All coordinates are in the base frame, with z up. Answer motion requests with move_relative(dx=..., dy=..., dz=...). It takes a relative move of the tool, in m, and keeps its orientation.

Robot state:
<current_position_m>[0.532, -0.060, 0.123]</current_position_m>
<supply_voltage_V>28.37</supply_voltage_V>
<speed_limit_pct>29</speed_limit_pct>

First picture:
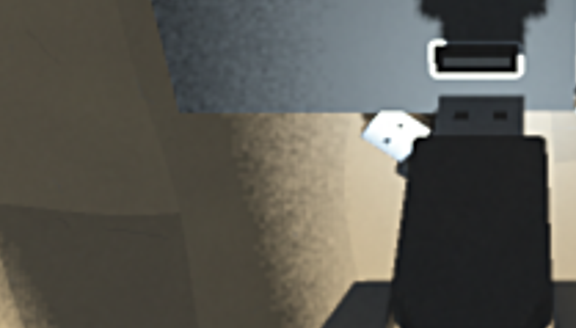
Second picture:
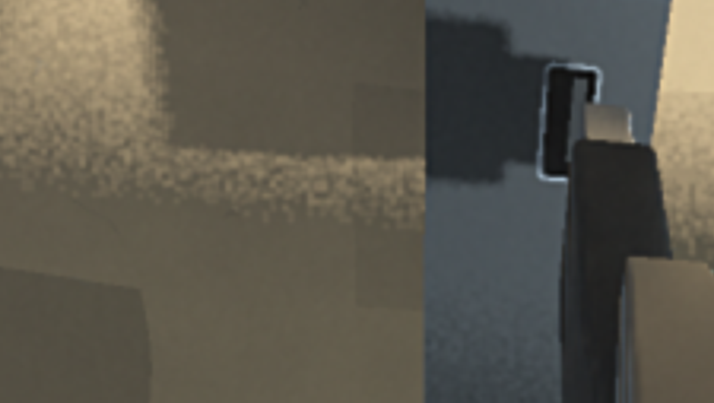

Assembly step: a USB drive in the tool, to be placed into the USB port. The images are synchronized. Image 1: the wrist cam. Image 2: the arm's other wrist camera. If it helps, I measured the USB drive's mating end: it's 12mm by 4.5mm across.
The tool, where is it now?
[0.532, -0.060, 0.123]
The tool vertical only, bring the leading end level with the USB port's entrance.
move_relative(dx=0.000, dy=0.000, dz=-0.009)
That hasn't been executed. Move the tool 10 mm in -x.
move_relative(dx=-0.010, dy=0.000, dz=0.000)
